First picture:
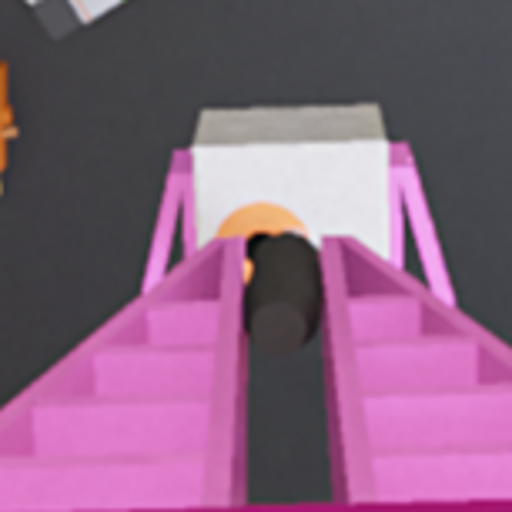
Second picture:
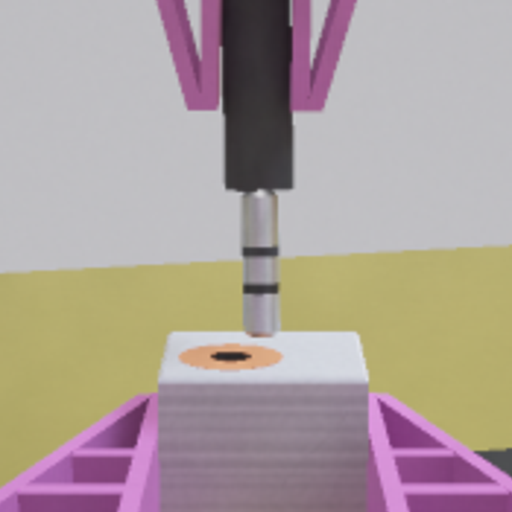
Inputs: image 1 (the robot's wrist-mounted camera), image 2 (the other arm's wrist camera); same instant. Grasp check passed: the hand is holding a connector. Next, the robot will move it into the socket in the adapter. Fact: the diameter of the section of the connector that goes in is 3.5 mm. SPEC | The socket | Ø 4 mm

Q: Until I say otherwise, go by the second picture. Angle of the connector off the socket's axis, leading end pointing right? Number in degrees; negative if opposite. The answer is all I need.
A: +1
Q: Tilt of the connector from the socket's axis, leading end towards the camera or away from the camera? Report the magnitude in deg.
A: 6° towards
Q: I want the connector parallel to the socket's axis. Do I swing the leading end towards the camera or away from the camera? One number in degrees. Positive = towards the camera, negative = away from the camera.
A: -6
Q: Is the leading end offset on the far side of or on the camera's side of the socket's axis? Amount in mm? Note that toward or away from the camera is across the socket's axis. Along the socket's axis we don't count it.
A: 0.9 mm to the far side
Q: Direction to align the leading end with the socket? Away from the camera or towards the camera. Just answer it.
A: Towards
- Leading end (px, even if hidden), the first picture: (291,243)
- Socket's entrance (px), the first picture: (262,249)
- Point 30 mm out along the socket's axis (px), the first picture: (256,340)
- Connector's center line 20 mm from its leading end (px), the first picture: (286,276)
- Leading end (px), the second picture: (262,336)
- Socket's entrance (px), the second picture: (230,356)
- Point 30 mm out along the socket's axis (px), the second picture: (229,38)
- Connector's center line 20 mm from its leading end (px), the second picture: (258,125)
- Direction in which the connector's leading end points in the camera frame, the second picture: [0.02, 0.99, 0.15]
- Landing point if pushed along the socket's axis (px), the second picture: (262,354)
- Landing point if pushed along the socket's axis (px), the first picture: (291,238)
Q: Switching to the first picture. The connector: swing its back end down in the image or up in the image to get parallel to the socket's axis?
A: Down
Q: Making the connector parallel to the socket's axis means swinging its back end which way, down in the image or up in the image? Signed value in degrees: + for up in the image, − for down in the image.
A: -6
